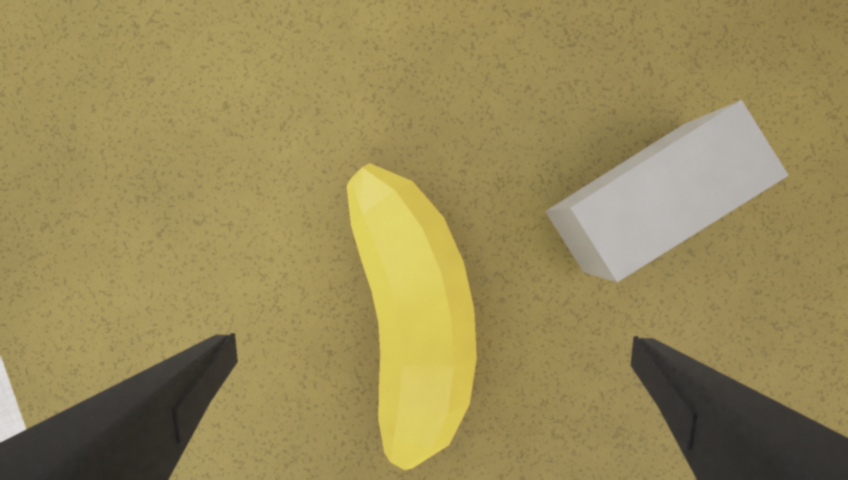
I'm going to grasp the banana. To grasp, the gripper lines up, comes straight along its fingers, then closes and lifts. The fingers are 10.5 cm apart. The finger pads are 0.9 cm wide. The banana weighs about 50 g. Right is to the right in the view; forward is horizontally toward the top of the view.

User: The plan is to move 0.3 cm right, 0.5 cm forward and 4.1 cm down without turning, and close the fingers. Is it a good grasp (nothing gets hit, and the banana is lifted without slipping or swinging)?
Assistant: Yes.

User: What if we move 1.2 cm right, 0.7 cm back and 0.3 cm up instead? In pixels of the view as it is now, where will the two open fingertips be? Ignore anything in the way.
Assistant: [279, 377] and [681, 381]

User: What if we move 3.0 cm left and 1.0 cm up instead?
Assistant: [106, 355] and [525, 358]
